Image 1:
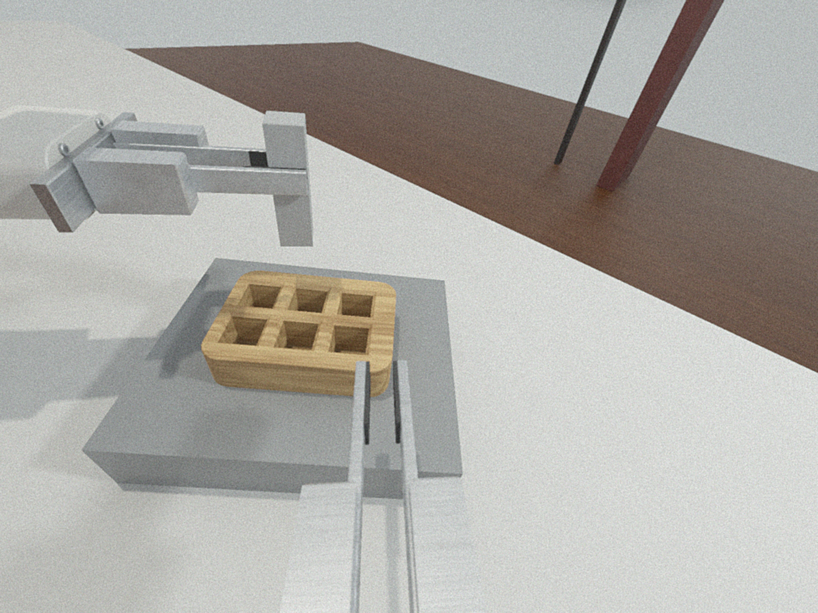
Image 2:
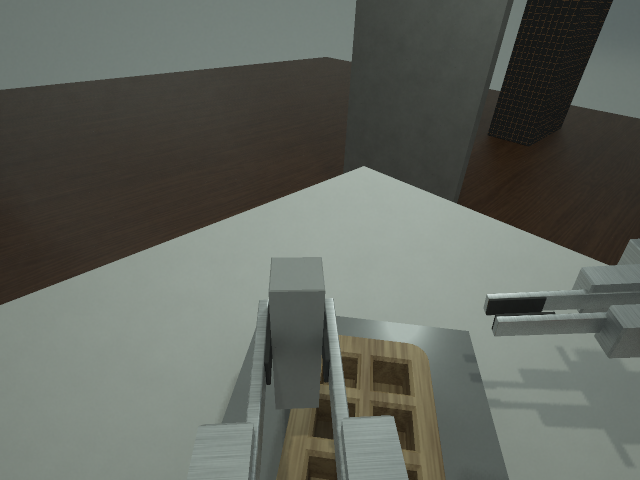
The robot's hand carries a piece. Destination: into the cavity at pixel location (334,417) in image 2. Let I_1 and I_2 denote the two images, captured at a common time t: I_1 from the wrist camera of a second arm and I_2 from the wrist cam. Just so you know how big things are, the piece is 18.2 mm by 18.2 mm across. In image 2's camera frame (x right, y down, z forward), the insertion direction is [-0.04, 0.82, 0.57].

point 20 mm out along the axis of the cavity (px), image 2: (337, 394)
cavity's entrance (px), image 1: (308, 298)

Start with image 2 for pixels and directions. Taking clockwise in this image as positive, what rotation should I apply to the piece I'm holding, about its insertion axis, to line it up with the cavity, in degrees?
+11°

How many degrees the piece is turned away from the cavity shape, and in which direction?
11° counterclockwise
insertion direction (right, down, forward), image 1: [-0.11, 0.73, 0.68]

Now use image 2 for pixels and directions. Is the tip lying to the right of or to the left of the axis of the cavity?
left
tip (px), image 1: (297, 238)
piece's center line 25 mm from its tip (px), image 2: (297, 353)
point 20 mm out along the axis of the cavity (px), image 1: (305, 272)
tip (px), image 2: (297, 389)
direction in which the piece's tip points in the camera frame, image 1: [-0.11, 0.73, 0.68]
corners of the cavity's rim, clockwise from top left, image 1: (295, 286), (327, 289), (321, 310), (287, 307)

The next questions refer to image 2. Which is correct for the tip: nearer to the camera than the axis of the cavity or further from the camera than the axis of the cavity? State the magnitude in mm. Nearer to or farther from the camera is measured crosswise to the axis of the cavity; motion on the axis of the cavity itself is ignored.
nearer, 6.3 mm

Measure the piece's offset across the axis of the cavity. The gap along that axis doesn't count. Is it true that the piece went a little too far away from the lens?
No
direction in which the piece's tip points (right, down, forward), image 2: [-0.04, 0.82, 0.57]
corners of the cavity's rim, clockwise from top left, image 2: (317, 396), (356, 401), (354, 440), (312, 434)
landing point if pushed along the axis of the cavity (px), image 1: (302, 278)
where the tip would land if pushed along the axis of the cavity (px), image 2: (297, 427)
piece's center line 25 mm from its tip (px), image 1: (293, 199)
